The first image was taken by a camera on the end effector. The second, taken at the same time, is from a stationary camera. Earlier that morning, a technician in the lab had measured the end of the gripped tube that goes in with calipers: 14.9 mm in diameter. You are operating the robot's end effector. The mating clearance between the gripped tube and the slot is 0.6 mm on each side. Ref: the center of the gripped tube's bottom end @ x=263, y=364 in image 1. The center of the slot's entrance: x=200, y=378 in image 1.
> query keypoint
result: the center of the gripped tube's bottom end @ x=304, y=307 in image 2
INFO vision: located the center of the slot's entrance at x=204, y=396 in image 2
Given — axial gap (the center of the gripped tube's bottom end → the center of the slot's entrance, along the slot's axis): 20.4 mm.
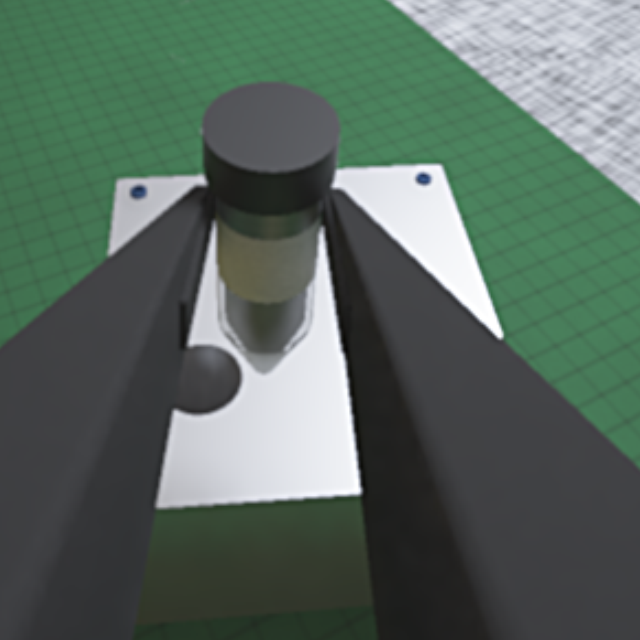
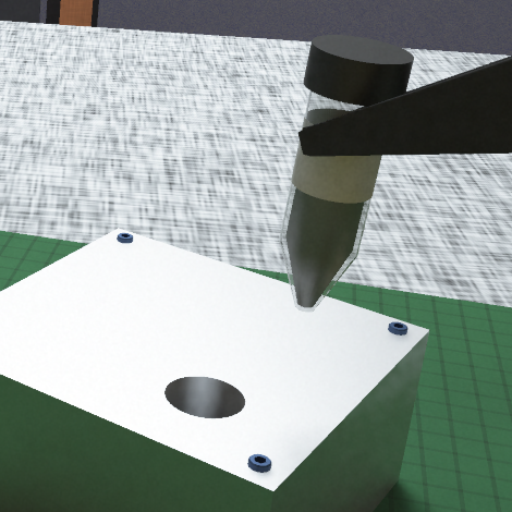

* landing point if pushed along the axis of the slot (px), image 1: x=264, y=437
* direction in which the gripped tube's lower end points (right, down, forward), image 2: [-0.10, 0.91, 0.40]
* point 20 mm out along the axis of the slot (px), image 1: x=195, y=307
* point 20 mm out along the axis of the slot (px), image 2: x=216, y=307
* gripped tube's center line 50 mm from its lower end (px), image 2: x=359, y=60

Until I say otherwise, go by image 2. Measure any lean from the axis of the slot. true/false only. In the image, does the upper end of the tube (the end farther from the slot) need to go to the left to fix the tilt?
true
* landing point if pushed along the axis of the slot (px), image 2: x=290, y=397

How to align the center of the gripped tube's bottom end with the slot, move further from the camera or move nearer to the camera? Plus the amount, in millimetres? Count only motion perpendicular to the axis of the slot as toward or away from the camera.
nearer, 5.3 mm

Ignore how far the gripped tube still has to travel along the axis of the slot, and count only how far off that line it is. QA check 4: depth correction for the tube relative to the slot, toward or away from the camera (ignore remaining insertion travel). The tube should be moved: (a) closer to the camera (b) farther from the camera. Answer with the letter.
a
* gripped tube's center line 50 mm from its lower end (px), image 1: x=270, y=136

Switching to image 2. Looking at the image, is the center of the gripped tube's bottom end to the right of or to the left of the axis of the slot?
right

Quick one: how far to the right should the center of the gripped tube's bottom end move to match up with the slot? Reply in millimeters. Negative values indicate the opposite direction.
-16.6

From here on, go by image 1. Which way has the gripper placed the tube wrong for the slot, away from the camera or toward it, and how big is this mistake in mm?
Toward the camera, 13.3 mm.

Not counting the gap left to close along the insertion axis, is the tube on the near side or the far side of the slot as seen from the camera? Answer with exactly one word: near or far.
near
